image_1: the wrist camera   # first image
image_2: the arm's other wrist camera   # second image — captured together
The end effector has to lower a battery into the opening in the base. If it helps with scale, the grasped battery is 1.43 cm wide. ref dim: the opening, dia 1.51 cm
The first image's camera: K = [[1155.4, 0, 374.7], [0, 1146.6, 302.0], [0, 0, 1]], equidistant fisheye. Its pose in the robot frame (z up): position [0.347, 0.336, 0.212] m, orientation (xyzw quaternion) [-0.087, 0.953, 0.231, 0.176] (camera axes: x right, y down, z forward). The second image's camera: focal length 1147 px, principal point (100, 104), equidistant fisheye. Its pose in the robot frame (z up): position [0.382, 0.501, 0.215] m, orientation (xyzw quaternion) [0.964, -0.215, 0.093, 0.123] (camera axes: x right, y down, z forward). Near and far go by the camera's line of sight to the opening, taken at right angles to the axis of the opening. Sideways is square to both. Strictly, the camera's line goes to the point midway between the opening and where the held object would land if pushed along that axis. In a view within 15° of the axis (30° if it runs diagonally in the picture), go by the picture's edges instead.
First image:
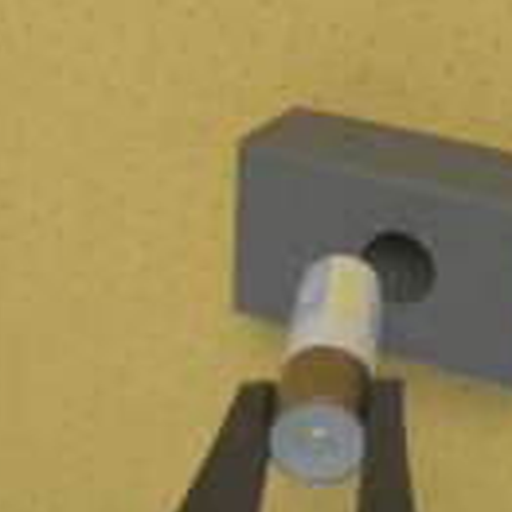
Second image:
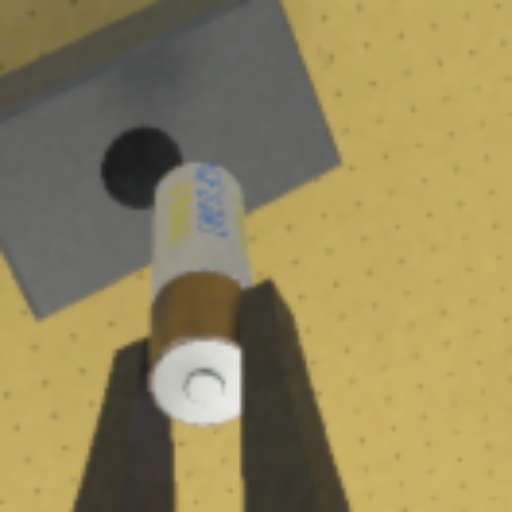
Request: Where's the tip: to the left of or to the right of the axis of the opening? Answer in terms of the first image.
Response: left
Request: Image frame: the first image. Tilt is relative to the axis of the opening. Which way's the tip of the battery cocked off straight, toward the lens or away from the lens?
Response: Away
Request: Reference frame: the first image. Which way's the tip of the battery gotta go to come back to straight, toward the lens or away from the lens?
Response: Toward
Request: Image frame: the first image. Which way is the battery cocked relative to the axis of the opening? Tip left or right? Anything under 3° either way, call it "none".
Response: left
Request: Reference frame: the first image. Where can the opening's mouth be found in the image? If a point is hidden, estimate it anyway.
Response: (397, 268)
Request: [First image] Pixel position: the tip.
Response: (341, 292)
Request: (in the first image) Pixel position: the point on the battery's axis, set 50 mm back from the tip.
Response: (316, 443)
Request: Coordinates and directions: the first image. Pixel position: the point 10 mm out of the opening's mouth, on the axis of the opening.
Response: (377, 289)
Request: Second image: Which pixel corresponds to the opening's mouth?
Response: (142, 168)
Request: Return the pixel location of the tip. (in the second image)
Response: (198, 201)
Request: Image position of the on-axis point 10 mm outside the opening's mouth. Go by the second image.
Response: (158, 182)
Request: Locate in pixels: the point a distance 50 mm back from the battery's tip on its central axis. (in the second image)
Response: (204, 383)
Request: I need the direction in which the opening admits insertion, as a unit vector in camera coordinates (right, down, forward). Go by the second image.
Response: [-0.23, -0.20, 0.95]
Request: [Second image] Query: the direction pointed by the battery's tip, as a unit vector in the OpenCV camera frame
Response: [0.06, -0.38, 0.92]
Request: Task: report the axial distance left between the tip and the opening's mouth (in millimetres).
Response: 19 mm
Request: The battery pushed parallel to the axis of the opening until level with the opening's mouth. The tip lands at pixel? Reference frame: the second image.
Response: (165, 171)
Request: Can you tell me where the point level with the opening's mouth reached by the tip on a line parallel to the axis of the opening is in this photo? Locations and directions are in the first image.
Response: (381, 252)
